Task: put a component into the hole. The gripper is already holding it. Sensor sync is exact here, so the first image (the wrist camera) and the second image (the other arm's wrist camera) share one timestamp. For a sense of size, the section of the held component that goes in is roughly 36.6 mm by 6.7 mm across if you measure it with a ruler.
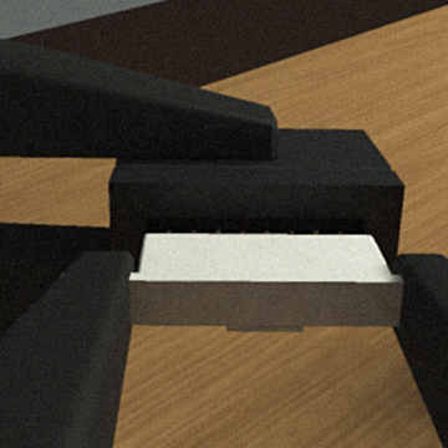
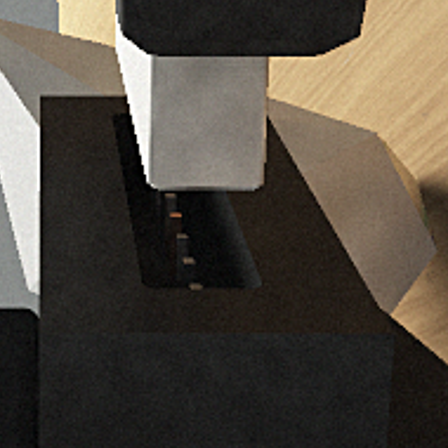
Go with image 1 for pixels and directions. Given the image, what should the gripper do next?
It's lined up and straight, so push it straight in.
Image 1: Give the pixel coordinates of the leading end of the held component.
(258, 252)
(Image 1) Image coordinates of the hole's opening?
(255, 236)
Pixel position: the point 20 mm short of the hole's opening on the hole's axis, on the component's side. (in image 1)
(265, 297)
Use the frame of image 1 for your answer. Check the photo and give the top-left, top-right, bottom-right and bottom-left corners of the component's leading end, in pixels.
(144, 232), (372, 234), (369, 272), (144, 270)
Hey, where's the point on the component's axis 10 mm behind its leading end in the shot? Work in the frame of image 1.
(263, 283)
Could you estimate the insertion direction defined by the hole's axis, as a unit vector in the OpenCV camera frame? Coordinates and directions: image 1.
[-0.02, -0.32, 0.95]
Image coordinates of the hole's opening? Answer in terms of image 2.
(173, 184)
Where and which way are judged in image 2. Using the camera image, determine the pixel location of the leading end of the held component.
(176, 104)
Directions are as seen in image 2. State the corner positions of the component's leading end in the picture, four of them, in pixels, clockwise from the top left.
(114, 45), (195, 45), (265, 191), (148, 191)
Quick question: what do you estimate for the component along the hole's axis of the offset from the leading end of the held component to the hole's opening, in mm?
5.9 mm
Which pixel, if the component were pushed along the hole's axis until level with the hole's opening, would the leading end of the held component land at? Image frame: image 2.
(173, 184)
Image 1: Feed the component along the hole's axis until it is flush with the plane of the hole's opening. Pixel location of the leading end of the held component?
(255, 236)
